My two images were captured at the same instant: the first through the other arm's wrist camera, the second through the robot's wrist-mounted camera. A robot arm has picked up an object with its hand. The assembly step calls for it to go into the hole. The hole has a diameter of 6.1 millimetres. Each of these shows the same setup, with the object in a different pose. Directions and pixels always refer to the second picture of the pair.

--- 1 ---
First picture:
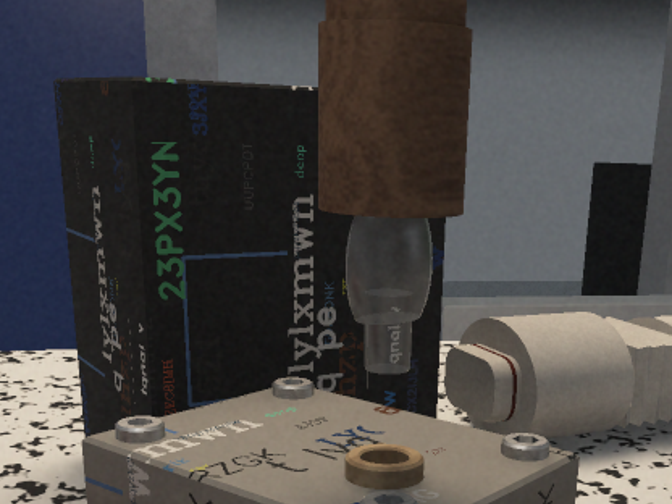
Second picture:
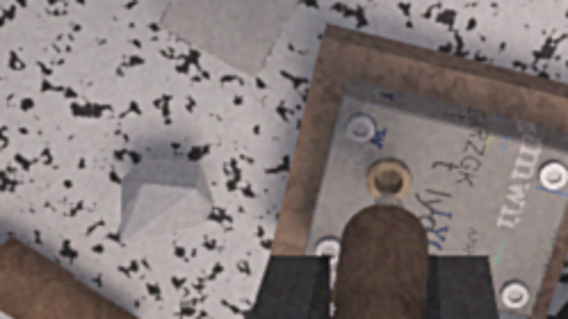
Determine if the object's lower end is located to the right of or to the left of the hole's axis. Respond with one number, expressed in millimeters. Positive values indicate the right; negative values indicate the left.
0.0
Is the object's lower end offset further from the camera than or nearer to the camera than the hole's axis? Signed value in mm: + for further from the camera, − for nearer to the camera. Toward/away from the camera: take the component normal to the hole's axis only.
0.0
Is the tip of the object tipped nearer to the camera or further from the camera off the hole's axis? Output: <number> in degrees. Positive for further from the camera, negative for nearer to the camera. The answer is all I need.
0
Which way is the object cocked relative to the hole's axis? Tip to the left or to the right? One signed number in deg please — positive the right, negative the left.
0

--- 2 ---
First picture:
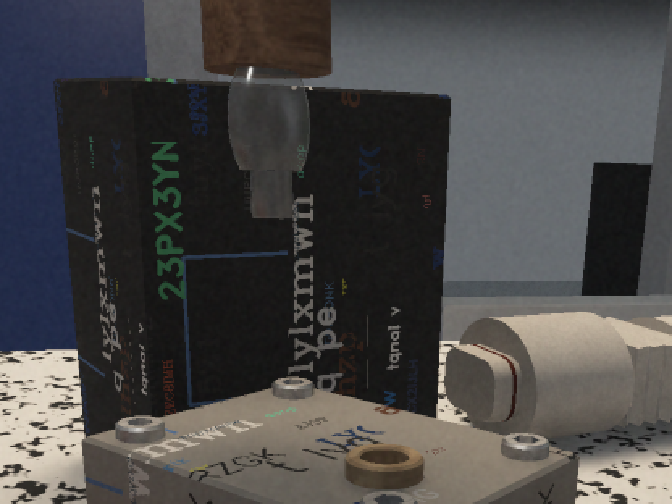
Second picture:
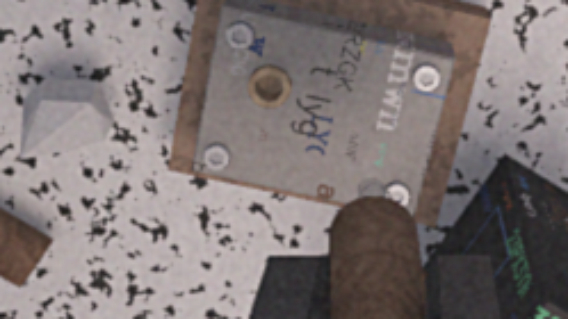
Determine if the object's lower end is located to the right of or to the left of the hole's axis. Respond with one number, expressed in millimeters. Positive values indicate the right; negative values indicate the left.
26.3
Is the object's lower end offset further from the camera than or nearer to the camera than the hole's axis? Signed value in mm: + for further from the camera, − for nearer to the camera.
6.9
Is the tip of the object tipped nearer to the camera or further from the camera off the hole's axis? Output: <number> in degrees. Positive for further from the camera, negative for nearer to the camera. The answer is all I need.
-2
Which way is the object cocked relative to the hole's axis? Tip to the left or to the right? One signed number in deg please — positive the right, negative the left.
-4
